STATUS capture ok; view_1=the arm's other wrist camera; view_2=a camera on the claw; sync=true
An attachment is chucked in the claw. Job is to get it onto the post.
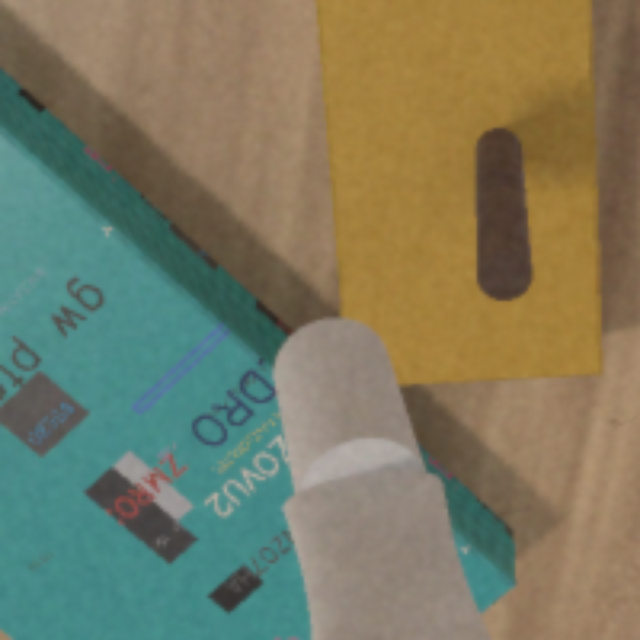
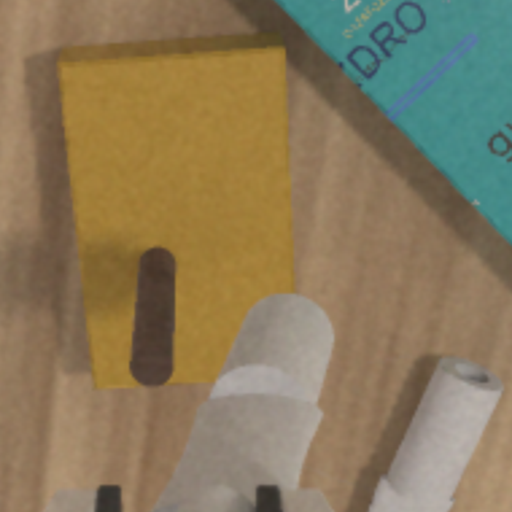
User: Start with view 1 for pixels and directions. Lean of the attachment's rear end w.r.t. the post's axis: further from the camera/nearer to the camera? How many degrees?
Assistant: Further, 1.0 degrees

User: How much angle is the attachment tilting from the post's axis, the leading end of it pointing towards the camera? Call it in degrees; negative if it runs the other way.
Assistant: 1.0

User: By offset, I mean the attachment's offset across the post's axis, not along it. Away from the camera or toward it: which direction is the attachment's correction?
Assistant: Toward the camera.

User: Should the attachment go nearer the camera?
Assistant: Yes

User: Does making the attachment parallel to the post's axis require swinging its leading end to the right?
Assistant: Yes

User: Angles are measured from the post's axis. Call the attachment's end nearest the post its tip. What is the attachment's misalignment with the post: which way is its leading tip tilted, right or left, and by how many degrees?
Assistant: Left, 11.5 degrees

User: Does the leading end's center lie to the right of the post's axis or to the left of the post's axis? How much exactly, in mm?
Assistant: Left, 16.0 mm

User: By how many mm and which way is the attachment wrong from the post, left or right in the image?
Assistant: 16.0 mm left
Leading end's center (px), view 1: (331, 368)
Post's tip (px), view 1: (504, 275)
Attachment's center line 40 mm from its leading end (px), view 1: (398, 632)
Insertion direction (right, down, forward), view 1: [-0.02, -0.31, 0.95]
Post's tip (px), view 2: (151, 367)
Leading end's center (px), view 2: (287, 335)
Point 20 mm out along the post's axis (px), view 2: (147, 442)
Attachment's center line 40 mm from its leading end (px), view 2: (229, 493)
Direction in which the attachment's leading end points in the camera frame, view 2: [0.20, -0.39, 0.90]
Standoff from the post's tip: 6.4 mm
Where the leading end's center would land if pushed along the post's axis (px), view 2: (284, 314)
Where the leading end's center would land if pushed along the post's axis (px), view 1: (336, 338)

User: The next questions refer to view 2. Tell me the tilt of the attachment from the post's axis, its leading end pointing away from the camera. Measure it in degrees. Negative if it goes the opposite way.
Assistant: 2.2

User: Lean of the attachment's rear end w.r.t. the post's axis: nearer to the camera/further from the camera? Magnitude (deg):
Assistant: Nearer, 2.2 degrees
